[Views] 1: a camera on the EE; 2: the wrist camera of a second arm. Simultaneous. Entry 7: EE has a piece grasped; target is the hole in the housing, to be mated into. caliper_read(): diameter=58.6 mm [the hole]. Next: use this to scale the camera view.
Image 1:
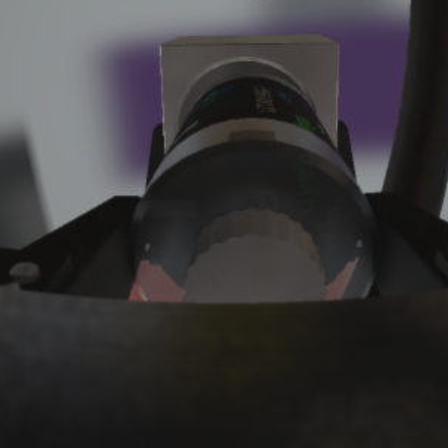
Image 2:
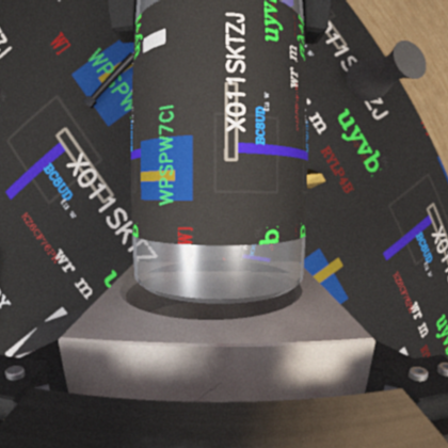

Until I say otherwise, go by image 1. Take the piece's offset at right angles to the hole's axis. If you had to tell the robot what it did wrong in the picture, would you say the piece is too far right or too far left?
I'd say it's too far right.

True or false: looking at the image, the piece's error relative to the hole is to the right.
True

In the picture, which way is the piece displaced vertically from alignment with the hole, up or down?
Down

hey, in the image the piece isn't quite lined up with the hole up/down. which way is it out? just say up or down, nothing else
down

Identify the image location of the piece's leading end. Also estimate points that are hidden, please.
[251, 137]

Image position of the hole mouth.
[245, 129]

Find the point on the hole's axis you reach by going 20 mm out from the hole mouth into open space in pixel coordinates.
[245, 142]

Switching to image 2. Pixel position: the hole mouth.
[211, 285]

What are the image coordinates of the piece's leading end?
[218, 277]

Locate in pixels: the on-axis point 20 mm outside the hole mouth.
[210, 227]

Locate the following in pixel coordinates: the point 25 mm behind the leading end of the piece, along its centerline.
[219, 202]

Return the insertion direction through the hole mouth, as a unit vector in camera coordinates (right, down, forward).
[0.00, 0.98, 0.21]

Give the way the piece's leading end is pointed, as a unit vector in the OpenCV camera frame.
[0.00, 0.98, 0.21]

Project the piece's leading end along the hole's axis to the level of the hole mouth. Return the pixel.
[218, 287]

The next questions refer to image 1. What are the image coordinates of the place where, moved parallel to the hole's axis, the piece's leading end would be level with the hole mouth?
[251, 134]

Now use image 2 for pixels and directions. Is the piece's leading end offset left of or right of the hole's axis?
Right
